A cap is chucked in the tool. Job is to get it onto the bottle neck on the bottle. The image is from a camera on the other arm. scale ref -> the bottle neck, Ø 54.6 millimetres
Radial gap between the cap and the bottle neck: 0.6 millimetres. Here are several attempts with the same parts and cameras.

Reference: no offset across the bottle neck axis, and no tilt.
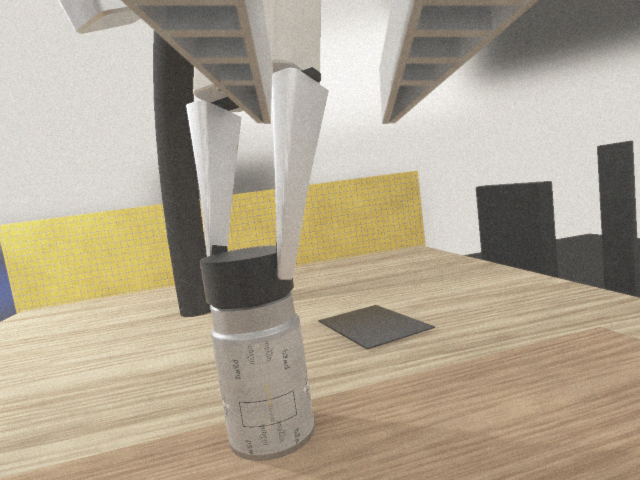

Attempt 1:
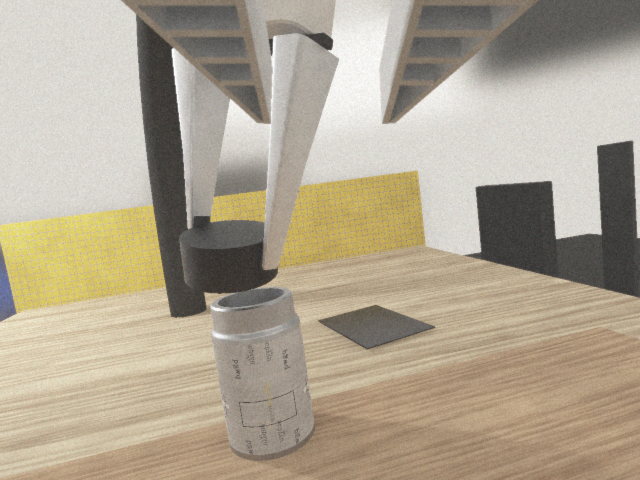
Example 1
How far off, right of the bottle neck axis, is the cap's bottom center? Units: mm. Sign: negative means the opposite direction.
-9.8
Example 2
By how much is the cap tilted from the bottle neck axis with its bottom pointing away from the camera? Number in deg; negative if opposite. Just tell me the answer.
13
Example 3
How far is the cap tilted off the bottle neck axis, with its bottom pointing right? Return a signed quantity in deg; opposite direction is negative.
-4
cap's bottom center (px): (232, 273)
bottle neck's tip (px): (251, 297)
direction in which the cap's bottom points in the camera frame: [0.02, 0.95, 0.32]
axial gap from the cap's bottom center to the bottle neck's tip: 19.4 mm

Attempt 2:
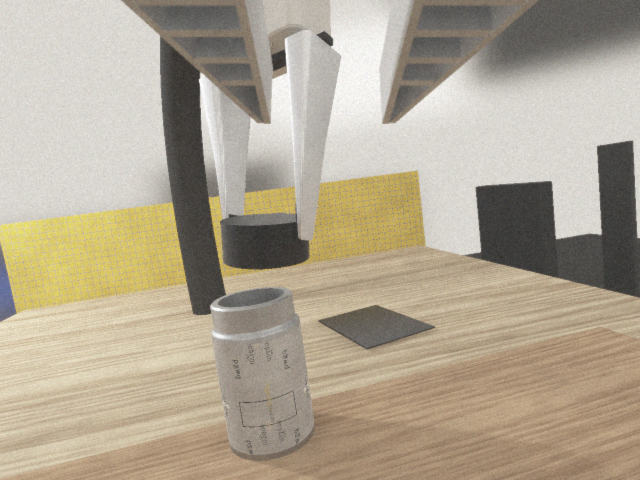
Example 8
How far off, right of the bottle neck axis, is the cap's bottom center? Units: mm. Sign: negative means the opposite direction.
14.1
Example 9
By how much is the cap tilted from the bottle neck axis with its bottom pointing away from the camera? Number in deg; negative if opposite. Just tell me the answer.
5
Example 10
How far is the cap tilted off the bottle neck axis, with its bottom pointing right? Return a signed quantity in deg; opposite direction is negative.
-5
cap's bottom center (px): (266, 258)
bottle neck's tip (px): (251, 297)
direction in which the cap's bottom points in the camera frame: [0.03, 0.98, 0.19]
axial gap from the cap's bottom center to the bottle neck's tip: 23.5 mm

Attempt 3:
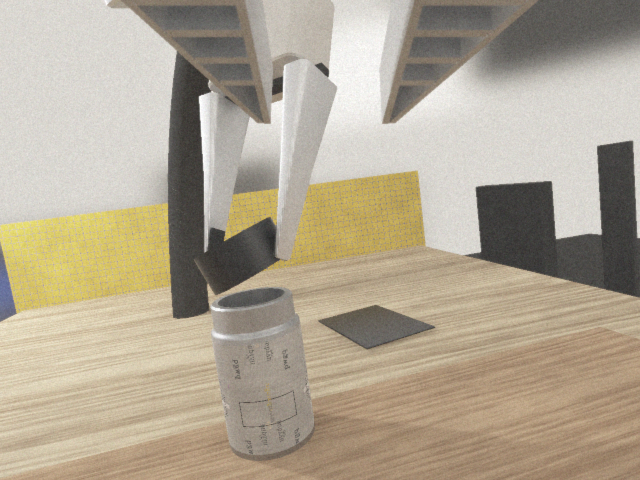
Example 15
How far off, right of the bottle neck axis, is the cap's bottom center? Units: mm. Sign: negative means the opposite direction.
3.6
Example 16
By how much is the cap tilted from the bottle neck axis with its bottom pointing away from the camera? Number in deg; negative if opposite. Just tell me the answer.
-6
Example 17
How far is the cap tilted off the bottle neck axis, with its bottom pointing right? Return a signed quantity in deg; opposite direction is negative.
21
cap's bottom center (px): (253, 272)
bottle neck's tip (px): (251, 297)
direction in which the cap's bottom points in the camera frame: [0.49, 0.87, 0.08]
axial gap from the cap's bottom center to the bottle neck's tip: 15.3 mm

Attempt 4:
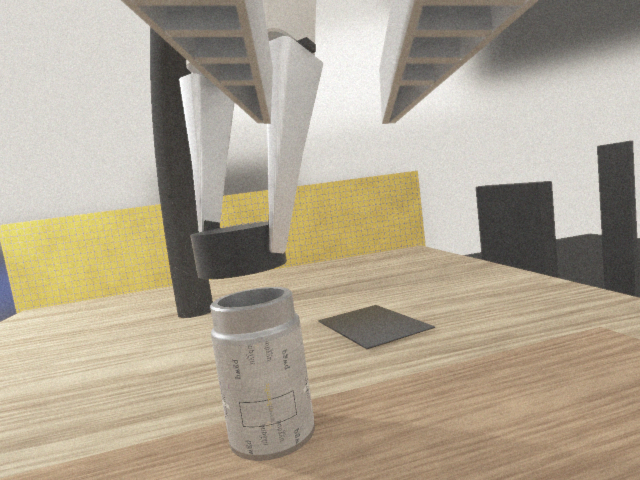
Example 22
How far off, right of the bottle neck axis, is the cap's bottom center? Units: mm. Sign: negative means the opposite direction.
-2.4
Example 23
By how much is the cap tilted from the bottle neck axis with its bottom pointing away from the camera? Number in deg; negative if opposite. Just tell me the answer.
0
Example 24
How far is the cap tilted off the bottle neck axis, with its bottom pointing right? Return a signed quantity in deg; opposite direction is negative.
1
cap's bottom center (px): (243, 268)
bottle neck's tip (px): (251, 297)
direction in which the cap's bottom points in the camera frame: [0.14, 0.98, 0.11]
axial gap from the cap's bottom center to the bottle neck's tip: 20.3 mm

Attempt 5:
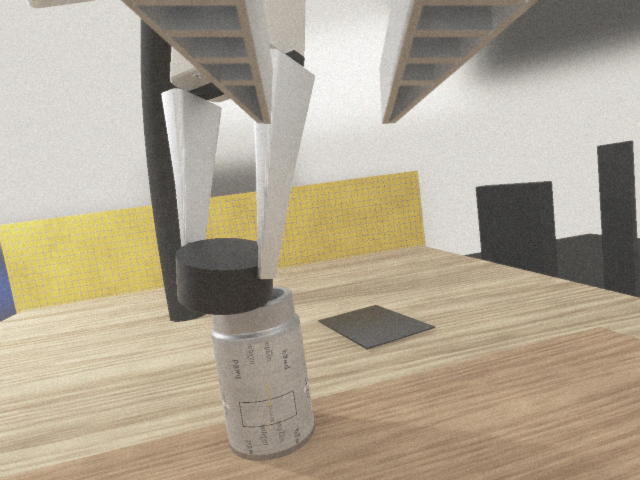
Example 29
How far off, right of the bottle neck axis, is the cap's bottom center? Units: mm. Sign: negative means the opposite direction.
-15.5
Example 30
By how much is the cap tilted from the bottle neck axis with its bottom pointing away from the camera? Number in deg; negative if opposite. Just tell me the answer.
13
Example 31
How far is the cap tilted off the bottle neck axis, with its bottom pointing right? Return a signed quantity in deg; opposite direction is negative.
-8
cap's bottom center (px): (226, 293)
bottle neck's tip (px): (251, 297)
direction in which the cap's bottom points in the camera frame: [-0.06, 0.95, 0.30]
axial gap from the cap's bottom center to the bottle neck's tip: 8.4 mm

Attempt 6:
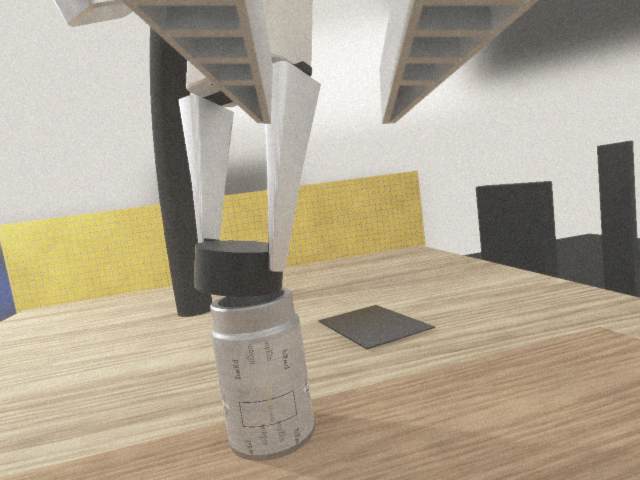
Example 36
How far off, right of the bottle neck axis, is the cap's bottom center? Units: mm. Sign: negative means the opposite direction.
-6.9
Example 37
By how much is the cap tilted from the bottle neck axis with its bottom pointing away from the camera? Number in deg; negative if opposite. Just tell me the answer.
2
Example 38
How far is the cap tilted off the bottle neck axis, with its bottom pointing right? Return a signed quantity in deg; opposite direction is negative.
-10
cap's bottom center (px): (239, 285)
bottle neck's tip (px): (251, 297)
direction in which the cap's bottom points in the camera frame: [-0.05, 0.99, 0.12]
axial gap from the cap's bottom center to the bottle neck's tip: 8.0 mm

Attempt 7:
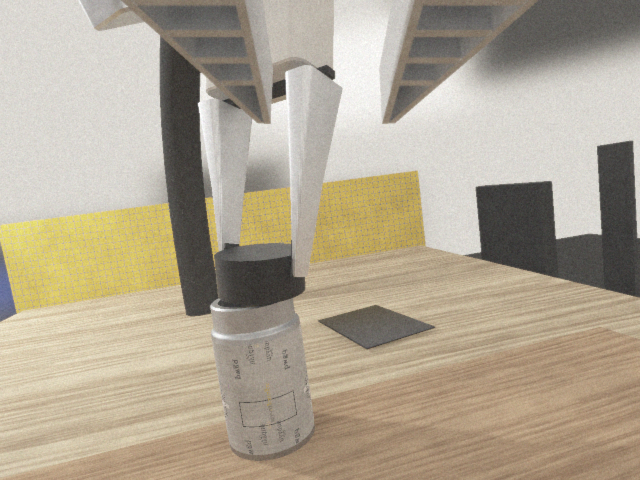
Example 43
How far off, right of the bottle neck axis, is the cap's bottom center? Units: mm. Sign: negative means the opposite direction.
7.8
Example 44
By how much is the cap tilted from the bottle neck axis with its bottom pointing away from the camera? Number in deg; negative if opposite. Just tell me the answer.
4
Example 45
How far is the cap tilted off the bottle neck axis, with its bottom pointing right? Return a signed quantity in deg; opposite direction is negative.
-4
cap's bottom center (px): (262, 291)
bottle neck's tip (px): (251, 297)
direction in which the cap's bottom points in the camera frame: [0.06, 0.98, 0.17]
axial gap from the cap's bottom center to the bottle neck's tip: 2.9 mm
